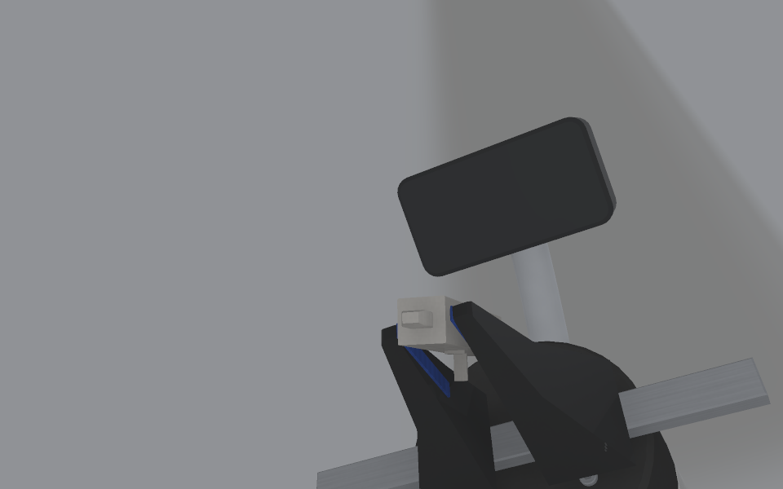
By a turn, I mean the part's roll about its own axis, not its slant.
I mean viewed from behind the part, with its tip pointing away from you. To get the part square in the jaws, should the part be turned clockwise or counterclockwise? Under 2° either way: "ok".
clockwise
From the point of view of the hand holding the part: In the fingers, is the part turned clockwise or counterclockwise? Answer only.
counterclockwise
